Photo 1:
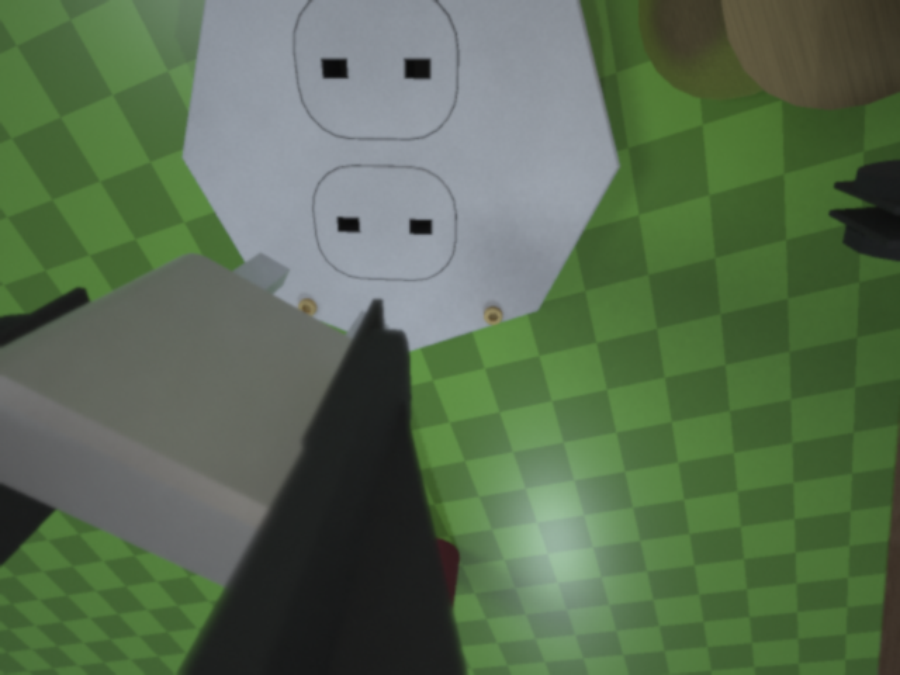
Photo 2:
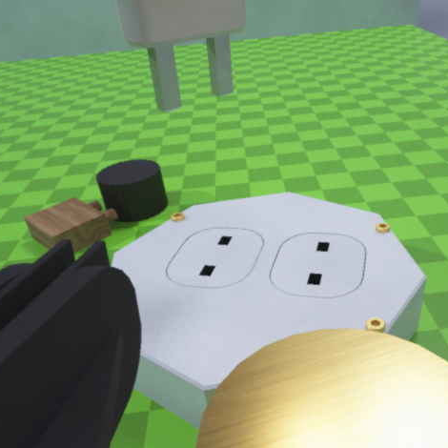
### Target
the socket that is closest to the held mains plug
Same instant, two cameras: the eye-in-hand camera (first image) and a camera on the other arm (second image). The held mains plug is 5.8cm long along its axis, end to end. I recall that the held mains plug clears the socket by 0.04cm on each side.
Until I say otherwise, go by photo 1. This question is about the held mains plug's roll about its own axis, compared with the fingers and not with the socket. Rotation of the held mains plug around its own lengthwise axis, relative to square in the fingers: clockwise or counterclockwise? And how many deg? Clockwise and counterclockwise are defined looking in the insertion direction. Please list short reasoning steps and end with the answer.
Across its tip, its midline runs from (258, 260) to (385, 332)
Square in the fingers, that would run from (254, 293) to (393, 300)
So it's rolled about 30° clockwise
Final answer: clockwise, 30 degrees
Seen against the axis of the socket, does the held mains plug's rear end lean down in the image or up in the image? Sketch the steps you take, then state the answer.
Tip at (323, 296)
50 mm back along its center line: (178, 459)
If it were straight, that would be at (190, 472)
The difference has a component of 13.5 px up in the image
At about 7.1 px/mm, that's 13.5 / 7.1 = 1.9 mm
Its rear end leans asin(1.9 / 50) = 2° that way, so its tip points down in the image
Final answer: up
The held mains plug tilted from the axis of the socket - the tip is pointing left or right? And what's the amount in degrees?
right, 1 degree
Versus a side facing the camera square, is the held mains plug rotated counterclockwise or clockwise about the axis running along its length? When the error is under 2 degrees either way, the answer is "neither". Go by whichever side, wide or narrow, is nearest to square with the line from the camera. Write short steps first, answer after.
Across its tip, its midline runs from (258, 260) to (385, 332)
Square to the camera, that would run from (265, 247) to (377, 343)
So it's rolled about 13° counterclockwise
Final answer: counterclockwise
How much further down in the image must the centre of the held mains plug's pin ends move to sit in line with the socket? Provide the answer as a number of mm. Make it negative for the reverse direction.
2.6
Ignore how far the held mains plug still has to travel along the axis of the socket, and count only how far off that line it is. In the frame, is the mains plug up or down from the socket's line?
It's up from the line in the frame.
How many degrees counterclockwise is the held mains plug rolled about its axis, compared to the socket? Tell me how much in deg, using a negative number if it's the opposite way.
-30
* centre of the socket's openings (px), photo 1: (384, 225)
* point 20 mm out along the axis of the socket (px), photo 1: (369, 246)
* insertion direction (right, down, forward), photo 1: [0.09, -0.48, 0.87]
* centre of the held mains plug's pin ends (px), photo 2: (197, 101)
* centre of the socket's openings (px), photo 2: (216, 254)
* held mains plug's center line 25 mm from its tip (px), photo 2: (186, 12)
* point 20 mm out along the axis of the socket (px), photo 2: (208, 210)
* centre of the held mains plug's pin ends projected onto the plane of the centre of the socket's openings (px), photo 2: (222, 255)
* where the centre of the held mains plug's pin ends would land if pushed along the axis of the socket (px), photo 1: (383, 217)
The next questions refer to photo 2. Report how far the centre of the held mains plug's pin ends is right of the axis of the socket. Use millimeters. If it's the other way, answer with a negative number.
2.4
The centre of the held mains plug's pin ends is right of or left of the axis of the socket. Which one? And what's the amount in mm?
right, 2.4 mm
